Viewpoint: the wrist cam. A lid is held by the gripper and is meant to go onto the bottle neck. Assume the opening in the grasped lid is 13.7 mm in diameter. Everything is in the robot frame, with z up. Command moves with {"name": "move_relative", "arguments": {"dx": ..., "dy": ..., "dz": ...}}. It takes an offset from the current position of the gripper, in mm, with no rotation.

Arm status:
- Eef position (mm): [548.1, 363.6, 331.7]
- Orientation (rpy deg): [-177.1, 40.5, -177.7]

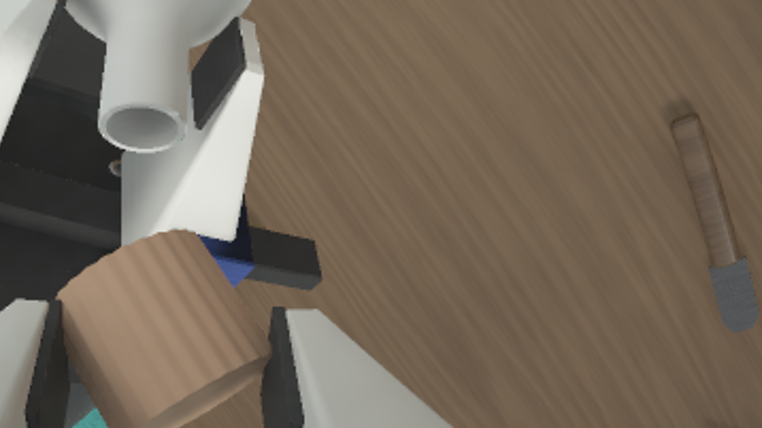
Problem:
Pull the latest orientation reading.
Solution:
[-177.1, 40.5, -177.7]
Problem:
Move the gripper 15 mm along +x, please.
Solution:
{"name": "move_relative", "arguments": {"dx": 15.0, "dy": 0.0, "dz": 0.0}}
